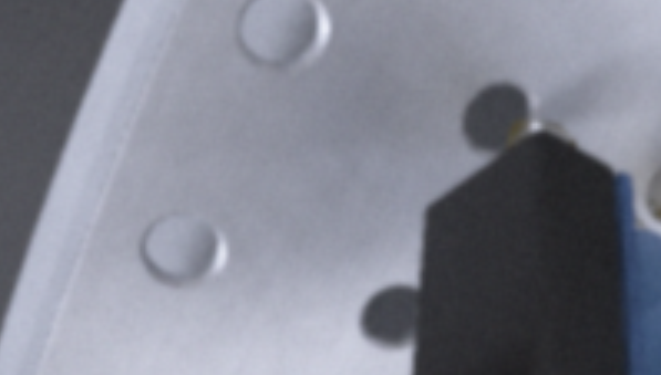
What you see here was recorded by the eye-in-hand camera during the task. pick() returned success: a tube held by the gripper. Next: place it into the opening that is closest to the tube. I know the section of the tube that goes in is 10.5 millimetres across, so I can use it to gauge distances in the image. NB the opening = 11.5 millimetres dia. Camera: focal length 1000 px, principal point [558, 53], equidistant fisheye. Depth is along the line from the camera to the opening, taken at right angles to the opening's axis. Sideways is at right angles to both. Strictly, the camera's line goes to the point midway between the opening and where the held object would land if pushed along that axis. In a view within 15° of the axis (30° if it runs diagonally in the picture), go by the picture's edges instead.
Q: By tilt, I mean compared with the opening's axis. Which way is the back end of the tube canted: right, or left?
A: It's canted left.
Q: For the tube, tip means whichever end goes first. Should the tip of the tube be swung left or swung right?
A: It should be swung left.
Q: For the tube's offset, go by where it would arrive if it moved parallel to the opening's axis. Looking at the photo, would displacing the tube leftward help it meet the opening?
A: Yes
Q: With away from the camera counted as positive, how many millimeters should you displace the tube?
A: -1.9 mm
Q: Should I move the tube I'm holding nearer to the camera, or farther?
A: I should move it nearer.
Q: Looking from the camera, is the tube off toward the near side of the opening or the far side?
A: Far side
